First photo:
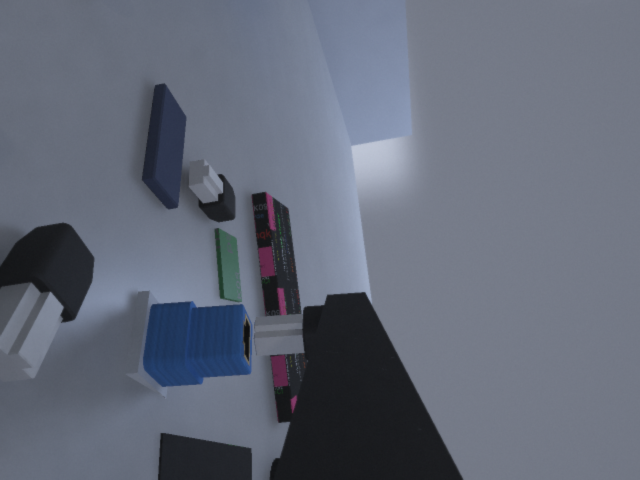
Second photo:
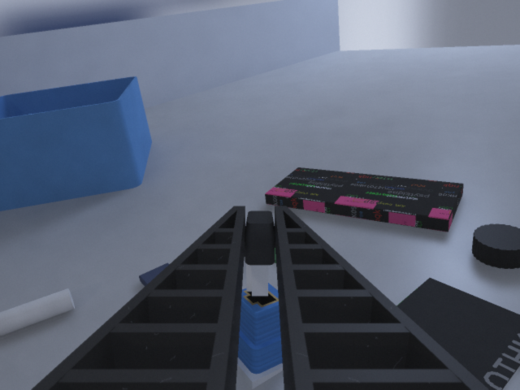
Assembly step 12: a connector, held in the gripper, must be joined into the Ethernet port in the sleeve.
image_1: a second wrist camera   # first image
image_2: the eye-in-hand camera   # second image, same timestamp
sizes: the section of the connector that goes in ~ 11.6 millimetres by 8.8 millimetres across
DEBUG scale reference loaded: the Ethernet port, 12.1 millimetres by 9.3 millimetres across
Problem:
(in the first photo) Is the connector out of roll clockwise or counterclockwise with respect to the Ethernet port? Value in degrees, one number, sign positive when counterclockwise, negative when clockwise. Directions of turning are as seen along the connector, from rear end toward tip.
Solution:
-33
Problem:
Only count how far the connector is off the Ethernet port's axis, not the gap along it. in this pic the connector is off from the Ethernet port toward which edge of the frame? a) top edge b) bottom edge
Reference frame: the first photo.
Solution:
a
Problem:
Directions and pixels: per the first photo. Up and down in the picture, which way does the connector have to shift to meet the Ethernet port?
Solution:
Down
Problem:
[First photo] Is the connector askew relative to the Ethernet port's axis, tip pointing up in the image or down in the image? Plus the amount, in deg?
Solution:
0°
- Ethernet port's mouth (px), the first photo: [247, 339]
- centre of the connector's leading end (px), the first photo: [256, 336]
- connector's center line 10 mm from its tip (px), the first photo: [288, 334]
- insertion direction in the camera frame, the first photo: [-1.00, 0.08, 0.03]
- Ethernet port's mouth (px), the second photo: [261, 295]
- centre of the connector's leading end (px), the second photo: [259, 288]
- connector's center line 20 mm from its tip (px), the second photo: [259, 245]
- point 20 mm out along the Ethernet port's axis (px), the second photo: [261, 252]
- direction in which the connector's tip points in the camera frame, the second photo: [0.00, 0.94, 0.34]
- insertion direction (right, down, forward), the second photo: [0.00, 0.94, 0.34]
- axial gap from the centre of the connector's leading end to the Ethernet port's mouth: 3 mm
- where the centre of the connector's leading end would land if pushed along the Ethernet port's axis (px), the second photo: [260, 294]
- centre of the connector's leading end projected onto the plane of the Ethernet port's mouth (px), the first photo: [247, 336]
